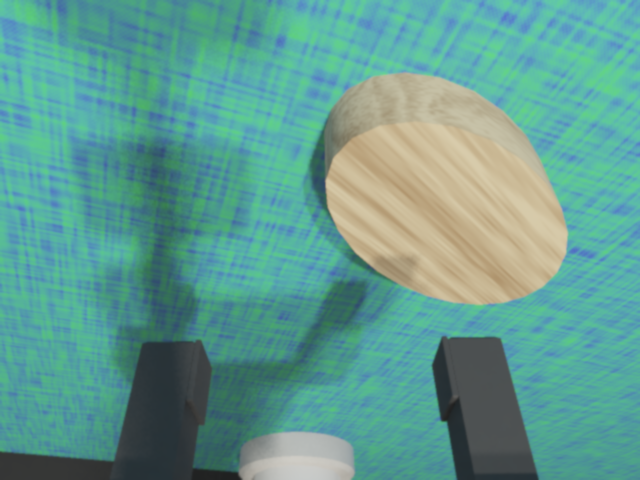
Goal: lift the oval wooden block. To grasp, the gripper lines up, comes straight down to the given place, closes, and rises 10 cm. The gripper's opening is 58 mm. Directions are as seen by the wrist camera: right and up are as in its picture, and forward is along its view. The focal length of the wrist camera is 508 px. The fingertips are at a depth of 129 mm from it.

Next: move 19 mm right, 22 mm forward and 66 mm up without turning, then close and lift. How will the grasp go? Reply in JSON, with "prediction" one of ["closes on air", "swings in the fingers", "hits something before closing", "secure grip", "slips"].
{"prediction": "hits something before closing"}

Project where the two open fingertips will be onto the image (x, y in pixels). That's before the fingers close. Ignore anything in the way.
(286, 113) and (481, 111)

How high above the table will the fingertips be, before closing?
6 mm

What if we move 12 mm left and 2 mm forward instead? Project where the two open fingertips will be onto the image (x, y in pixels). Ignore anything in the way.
(160, 352) and (385, 348)

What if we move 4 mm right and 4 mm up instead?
(222, 336) and (450, 333)

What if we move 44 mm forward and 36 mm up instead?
(236, 219) and (406, 216)

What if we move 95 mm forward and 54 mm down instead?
(255, 429) and (386, 427)
